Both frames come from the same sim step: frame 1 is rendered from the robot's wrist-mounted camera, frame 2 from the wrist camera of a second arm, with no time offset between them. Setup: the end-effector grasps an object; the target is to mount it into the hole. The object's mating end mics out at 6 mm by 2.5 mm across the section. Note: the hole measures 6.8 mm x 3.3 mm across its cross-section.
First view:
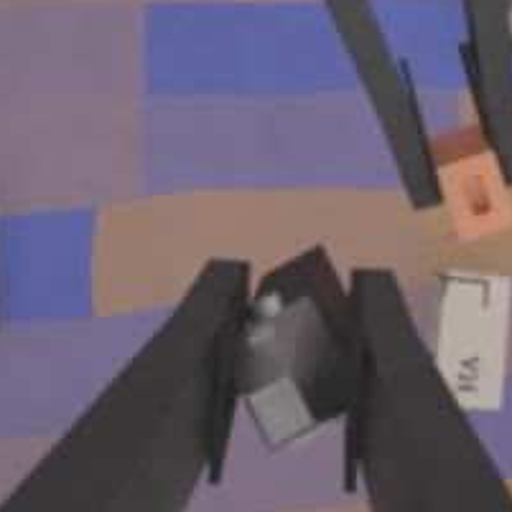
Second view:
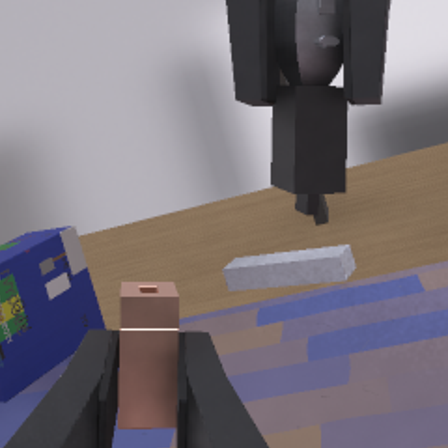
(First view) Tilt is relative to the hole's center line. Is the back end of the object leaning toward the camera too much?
Yes

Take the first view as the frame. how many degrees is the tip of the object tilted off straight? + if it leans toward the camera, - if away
-5°

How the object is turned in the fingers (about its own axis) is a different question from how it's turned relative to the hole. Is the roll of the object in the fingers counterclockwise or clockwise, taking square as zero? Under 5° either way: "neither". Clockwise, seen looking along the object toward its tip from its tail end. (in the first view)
Counterclockwise

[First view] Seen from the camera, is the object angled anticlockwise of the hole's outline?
Yes

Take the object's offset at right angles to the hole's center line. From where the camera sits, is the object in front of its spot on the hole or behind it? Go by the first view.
behind

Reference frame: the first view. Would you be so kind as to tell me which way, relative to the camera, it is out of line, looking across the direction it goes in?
Away from the camera
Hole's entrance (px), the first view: (477, 196)
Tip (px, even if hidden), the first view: (311, 283)
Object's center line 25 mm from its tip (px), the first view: (299, 334)
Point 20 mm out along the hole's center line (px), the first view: (493, 231)
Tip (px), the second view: (306, 212)
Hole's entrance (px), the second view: (148, 289)
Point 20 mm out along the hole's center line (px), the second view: (150, 188)
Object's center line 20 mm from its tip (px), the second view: (308, 115)
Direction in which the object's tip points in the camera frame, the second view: [-0.02, 1.00, -0.01]
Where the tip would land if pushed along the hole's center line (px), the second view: (307, 289)
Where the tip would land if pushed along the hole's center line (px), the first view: (314, 252)

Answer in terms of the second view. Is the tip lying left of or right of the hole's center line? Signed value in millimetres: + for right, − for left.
32

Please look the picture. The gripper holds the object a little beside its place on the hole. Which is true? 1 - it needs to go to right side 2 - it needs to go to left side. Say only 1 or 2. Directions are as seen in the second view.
2
